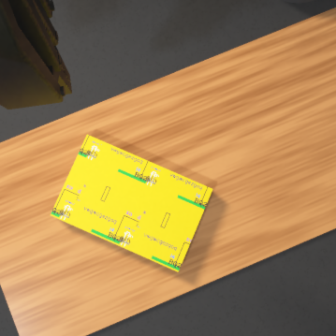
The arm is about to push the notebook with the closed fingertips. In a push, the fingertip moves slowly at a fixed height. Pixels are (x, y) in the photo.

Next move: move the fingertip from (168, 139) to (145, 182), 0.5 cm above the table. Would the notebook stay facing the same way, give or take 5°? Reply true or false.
true
